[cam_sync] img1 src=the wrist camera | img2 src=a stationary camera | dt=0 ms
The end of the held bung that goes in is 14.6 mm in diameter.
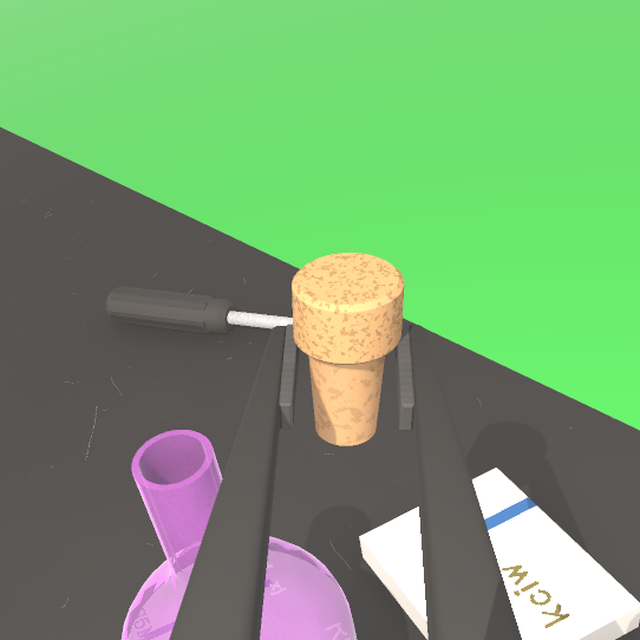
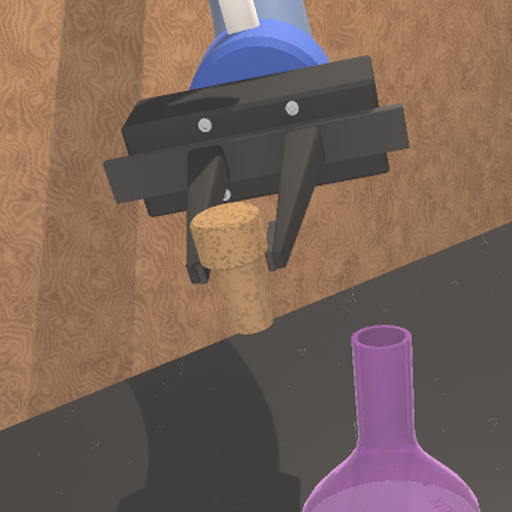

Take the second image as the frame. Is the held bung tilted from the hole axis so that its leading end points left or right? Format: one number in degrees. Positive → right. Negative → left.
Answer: 7.5
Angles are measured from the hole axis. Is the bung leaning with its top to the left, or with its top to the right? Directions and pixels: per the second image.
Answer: Top to the left
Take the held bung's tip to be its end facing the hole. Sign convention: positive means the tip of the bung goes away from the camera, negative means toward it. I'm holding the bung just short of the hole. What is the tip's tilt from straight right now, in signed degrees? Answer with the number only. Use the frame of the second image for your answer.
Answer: 4.0
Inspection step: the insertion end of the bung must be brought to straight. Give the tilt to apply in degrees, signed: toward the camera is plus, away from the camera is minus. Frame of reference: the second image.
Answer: 4.0°
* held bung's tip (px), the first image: [345, 426]
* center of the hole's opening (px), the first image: [172, 459]
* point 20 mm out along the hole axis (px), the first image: [148, 392]
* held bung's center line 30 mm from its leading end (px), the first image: [347, 302]
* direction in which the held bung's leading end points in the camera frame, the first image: [0.09, 0.76, 0.64]
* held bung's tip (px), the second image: [253, 324]
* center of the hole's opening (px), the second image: [381, 336]
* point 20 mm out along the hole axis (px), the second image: [378, 274]
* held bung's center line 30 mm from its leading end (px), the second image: [228, 232]
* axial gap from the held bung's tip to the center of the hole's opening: 6.3 mm
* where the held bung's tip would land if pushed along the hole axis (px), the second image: [256, 343]
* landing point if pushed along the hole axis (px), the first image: [349, 447]
